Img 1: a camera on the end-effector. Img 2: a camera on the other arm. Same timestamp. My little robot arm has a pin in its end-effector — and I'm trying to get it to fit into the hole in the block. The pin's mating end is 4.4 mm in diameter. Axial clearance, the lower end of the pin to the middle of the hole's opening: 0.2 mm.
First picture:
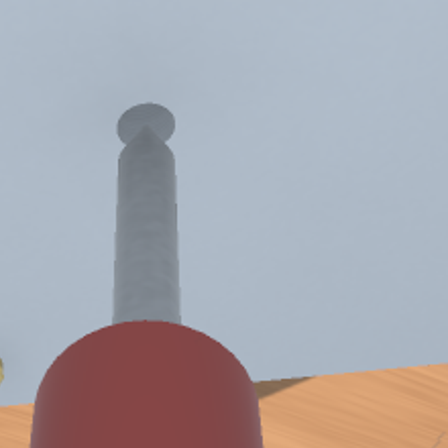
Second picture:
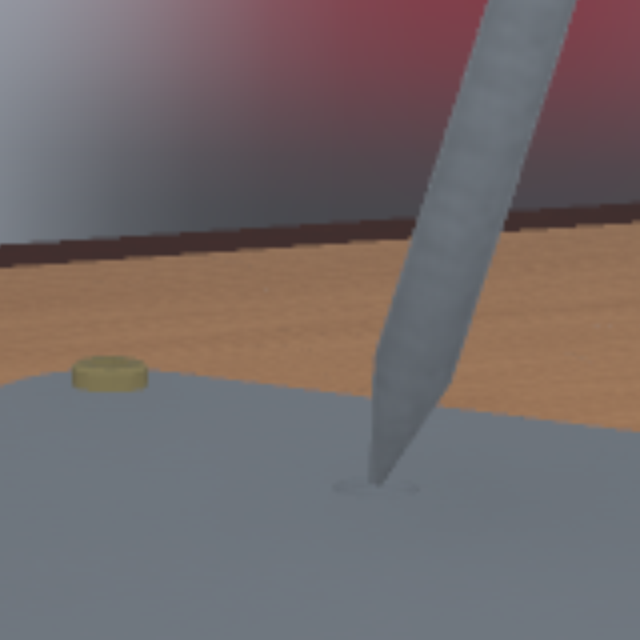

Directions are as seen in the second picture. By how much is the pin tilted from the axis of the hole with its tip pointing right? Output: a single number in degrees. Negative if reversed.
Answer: -16
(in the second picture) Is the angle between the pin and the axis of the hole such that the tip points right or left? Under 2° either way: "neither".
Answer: Left
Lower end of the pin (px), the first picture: (146, 128)
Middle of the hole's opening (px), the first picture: (146, 126)
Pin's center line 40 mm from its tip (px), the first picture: (146, 405)
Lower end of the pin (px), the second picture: (375, 483)
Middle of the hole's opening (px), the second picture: (375, 487)
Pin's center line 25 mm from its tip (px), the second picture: (518, 44)
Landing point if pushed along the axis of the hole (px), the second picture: (375, 487)
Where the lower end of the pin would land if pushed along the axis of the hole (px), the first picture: (146, 126)
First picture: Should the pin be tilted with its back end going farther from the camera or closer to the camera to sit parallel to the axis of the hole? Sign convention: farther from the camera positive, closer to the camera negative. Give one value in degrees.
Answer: 16
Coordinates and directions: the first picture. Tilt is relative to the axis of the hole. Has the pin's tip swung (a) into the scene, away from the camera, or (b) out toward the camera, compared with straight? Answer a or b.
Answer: a
